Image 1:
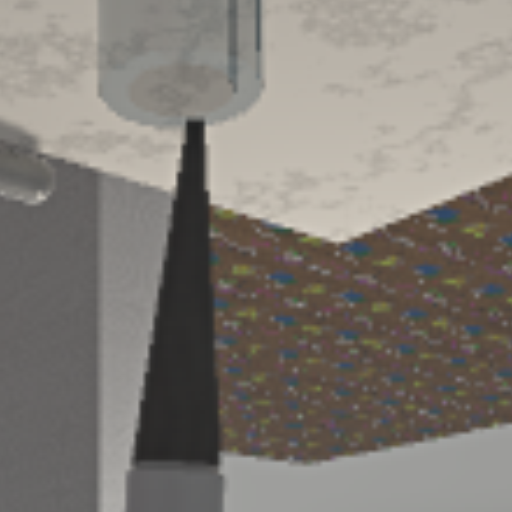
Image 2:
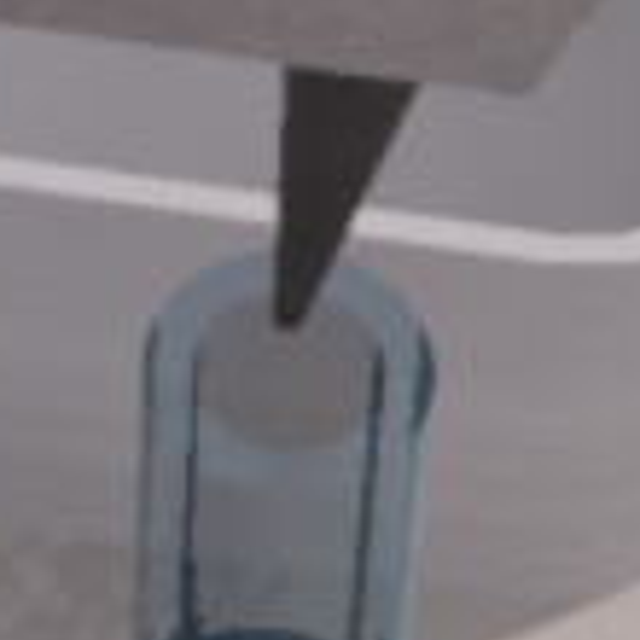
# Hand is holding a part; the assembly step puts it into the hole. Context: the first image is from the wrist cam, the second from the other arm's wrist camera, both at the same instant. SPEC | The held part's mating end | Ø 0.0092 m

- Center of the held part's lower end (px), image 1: [195, 121]
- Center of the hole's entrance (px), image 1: [180, 91]
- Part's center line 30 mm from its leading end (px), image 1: [178, 422]
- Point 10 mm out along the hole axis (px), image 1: [181, 189]
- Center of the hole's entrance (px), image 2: [288, 369]
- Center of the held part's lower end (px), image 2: [287, 317]
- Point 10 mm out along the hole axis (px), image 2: [296, 268]
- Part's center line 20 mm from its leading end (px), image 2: [338, 121]
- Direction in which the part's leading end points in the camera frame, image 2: [-0.13, 0.56, 0.81]
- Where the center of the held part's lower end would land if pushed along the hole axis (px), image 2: [285, 347]
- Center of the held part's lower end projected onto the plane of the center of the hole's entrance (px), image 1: [195, 91]

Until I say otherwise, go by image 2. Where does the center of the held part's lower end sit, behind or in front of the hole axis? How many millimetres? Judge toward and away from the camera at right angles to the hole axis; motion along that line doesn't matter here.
Behind, 1.4 mm

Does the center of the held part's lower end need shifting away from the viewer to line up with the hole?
No

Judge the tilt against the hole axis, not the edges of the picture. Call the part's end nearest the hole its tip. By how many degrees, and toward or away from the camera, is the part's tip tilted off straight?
2 degrees, away from the camera.

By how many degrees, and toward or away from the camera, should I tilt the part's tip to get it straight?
2 degrees, toward the camera.

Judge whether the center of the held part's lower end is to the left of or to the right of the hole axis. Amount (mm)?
Left, 0.3 mm

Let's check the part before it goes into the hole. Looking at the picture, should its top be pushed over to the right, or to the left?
Left

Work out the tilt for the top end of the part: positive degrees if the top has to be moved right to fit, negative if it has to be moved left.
-6°

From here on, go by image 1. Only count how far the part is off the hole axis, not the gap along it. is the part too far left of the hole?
no
